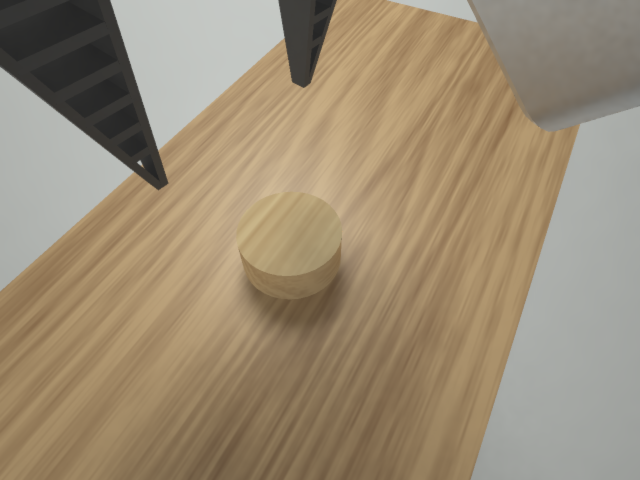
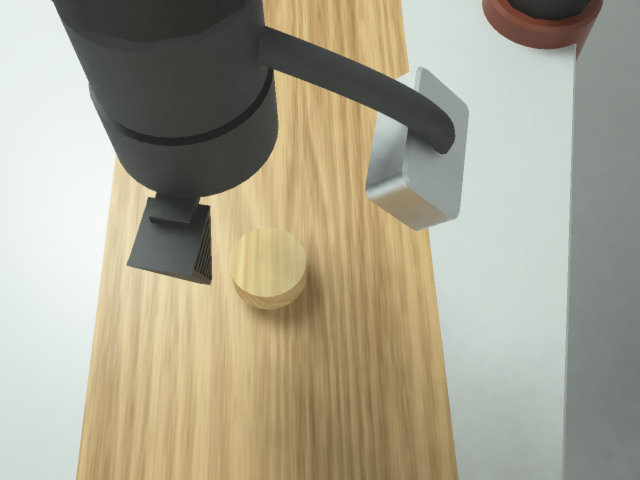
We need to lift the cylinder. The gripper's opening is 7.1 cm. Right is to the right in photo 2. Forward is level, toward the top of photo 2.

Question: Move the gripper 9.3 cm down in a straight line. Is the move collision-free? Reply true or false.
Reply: false
